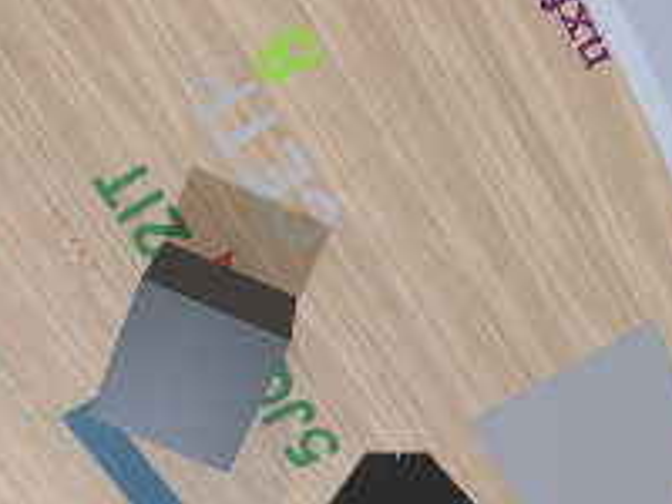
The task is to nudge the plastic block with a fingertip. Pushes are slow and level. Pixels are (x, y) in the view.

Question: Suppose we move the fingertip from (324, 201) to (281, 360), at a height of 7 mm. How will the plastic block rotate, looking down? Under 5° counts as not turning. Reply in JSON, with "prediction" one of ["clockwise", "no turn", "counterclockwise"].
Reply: {"prediction": "clockwise"}
